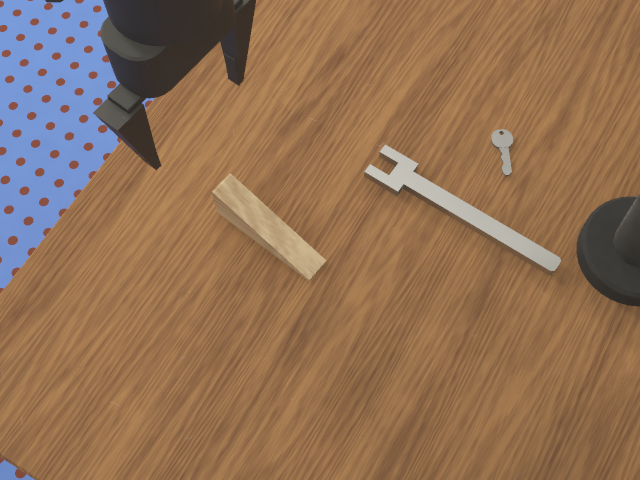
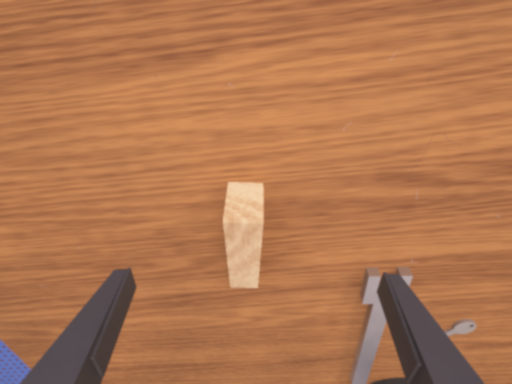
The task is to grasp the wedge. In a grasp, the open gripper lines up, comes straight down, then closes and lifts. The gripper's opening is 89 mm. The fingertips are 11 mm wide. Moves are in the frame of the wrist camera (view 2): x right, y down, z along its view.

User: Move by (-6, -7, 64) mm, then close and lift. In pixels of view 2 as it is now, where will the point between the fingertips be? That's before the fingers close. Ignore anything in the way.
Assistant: (245, 237)

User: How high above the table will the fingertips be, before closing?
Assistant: 40 mm

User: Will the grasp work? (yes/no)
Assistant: no
